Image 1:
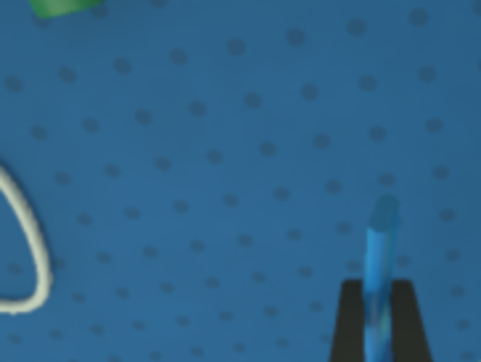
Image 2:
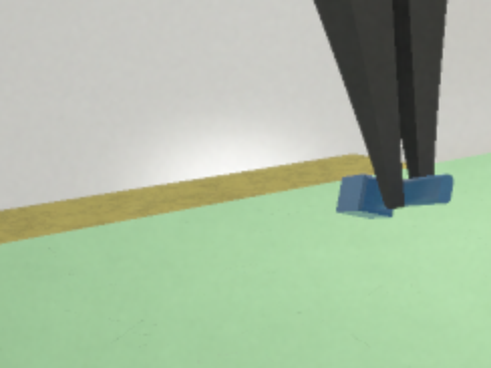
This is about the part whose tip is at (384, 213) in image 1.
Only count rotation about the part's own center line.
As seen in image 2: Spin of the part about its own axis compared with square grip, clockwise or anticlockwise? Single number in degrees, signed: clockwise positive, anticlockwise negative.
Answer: 19
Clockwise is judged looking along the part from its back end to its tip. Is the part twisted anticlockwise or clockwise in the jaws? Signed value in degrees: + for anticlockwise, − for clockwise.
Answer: 19
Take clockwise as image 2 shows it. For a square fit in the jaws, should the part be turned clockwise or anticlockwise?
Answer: Anticlockwise
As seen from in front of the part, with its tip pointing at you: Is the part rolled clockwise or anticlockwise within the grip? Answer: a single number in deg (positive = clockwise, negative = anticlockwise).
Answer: 19
